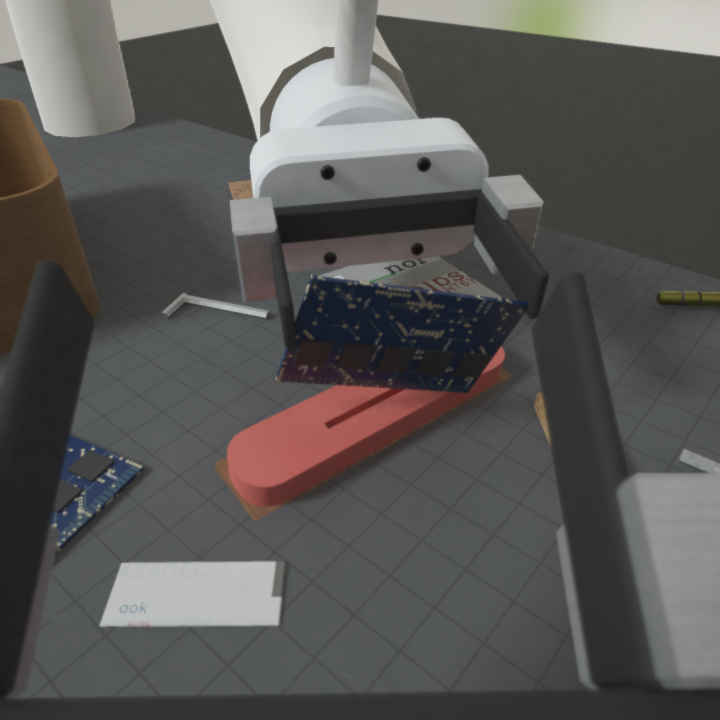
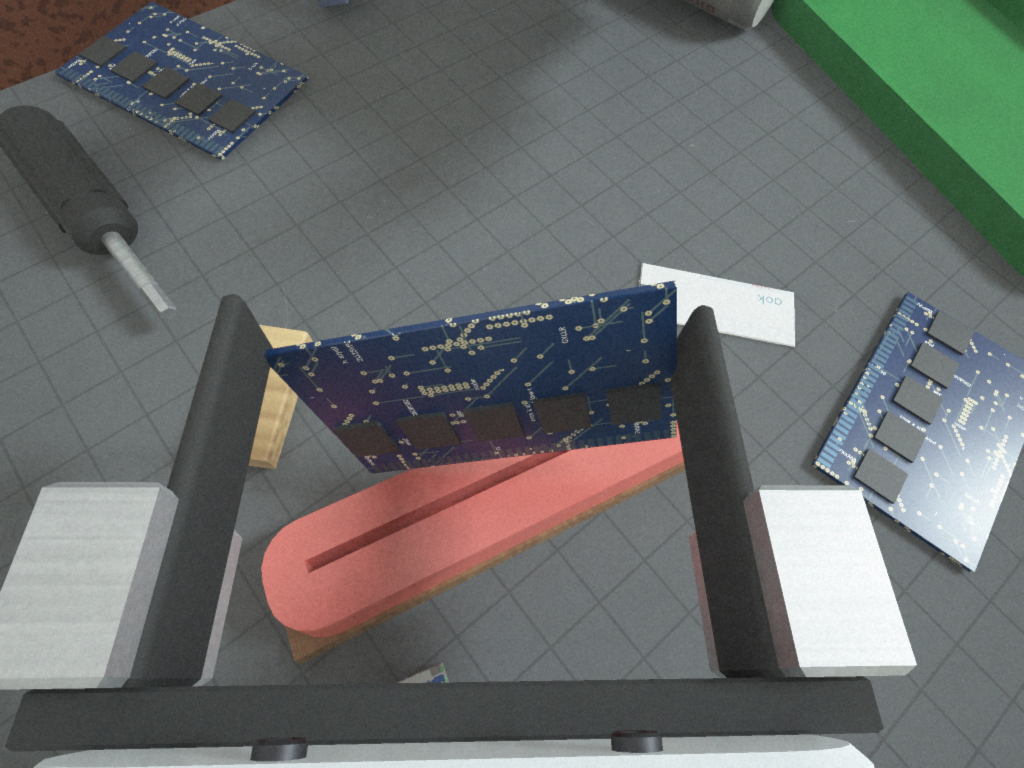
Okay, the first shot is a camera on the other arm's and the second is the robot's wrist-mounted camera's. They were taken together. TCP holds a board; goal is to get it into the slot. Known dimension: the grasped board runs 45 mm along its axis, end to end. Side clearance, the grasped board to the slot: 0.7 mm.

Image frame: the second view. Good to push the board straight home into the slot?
Not yet. Swing the board's tail end 12° right and 7° towards the camera, pivoting on its leading end. Twist it 25° counterclockwise, as seen from its tail end. Shift the board 14 mm left and 5 mm towards the camera. Then push it straight in.
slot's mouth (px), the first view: x=407, y=384
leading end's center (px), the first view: x=376, y=386
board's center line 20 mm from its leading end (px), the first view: x=397, y=347
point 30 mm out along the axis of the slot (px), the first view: x=418, y=321
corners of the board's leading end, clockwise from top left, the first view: x=279, y=378, x=463, y=389, x=464, y=393, x=280, y=382
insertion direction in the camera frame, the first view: [-0.07, 0.72, 0.69]
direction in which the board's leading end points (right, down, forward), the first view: [-0.31, 0.64, 0.70]
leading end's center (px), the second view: x=516, y=453
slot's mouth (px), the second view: x=457, y=496
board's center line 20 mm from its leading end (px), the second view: x=493, y=405
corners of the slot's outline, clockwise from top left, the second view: x=305, y=560, x=587, y=429, x=593, y=439, x=308, y=573
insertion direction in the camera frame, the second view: [0.00, 0.51, 0.86]
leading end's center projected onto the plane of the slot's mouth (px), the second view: x=516, y=467
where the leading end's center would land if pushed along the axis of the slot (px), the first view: x=374, y=402

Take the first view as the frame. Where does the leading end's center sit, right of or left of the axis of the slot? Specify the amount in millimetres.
11 mm left

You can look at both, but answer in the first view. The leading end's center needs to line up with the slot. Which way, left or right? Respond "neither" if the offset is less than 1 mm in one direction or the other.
right
